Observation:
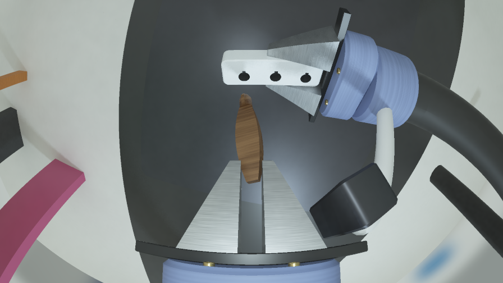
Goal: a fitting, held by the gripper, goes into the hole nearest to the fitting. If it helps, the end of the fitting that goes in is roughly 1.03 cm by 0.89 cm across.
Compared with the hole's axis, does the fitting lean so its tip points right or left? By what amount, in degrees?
5° left
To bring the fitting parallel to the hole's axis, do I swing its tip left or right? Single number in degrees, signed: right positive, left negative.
+5
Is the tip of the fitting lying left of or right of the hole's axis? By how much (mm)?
1.4 mm right
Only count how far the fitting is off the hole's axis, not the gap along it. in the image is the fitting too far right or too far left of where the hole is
too far right
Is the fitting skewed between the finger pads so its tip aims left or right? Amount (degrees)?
5° left
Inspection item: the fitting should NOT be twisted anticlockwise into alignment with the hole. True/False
True
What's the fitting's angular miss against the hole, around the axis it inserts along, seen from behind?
20 degrees counterclockwise
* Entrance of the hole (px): (244, 76)
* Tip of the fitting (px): (245, 96)
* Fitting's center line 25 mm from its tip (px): (247, 123)
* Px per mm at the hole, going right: 1.2
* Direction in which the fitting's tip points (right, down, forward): [-0.09, -0.83, 0.55]
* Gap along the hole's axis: 23.0 mm
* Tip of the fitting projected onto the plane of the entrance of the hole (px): (245, 77)
